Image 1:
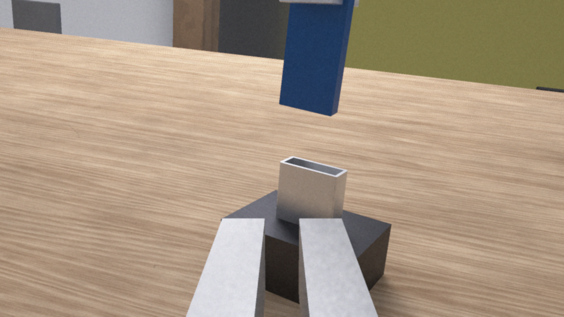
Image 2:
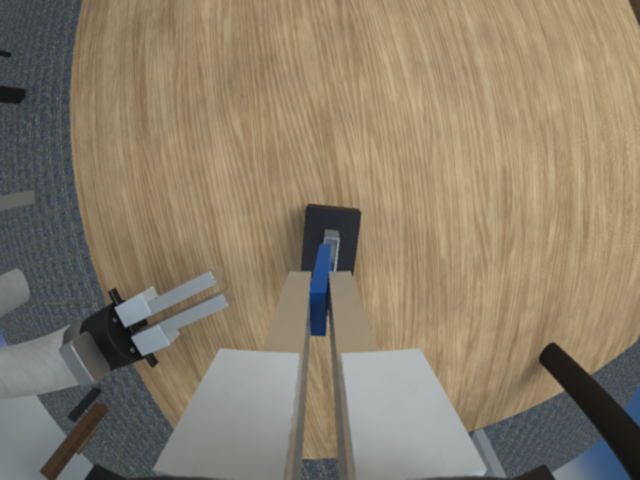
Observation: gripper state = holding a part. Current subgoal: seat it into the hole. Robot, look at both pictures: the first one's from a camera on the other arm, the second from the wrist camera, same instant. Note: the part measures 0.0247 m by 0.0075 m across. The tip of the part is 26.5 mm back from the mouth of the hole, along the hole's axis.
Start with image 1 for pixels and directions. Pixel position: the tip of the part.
(307, 108)
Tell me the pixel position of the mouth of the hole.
(313, 166)
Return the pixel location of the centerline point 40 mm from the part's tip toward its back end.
(320, 14)
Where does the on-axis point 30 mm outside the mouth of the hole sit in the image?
(320, 101)
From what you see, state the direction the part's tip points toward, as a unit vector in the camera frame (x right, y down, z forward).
[-0.11, 0.93, 0.36]
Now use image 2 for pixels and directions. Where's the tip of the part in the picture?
(325, 260)
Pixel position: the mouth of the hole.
(330, 255)
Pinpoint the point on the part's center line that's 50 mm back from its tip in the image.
(320, 295)
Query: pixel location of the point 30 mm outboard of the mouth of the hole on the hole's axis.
(330, 268)
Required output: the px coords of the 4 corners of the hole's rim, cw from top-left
(326, 238), (337, 239), (334, 271), (322, 270)
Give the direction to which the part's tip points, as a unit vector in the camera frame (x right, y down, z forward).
[0.07, -0.29, 0.95]
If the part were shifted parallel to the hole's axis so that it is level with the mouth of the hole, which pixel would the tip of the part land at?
(325, 250)
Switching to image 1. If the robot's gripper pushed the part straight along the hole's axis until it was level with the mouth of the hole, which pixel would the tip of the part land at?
(302, 166)
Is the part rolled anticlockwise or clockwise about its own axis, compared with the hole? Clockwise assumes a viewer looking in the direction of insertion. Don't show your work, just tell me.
Anticlockwise
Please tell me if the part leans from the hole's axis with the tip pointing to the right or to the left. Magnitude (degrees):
Left, 2.1°
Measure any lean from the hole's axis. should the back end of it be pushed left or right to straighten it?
left
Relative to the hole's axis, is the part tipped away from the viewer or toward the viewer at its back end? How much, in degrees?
Toward, 3.0°
